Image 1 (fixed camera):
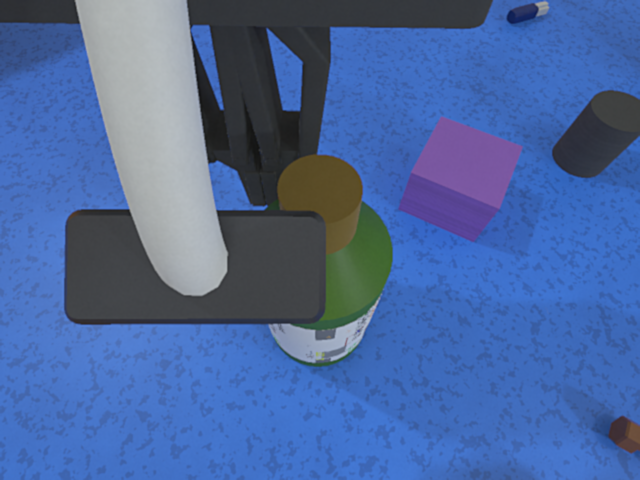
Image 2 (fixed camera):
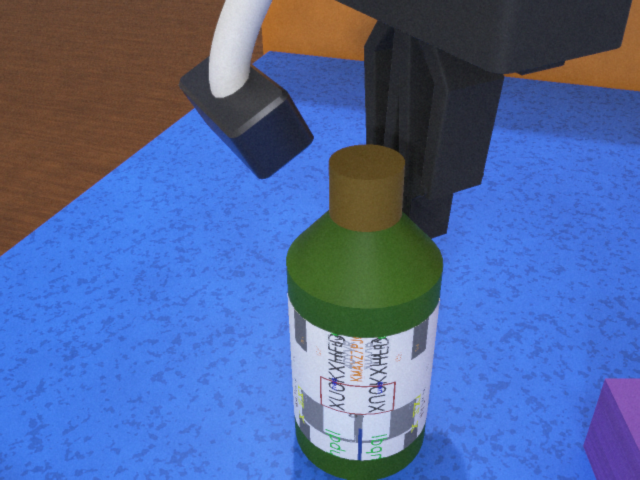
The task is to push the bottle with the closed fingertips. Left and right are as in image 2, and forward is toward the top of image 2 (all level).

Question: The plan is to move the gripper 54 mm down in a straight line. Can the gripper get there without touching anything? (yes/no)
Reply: no
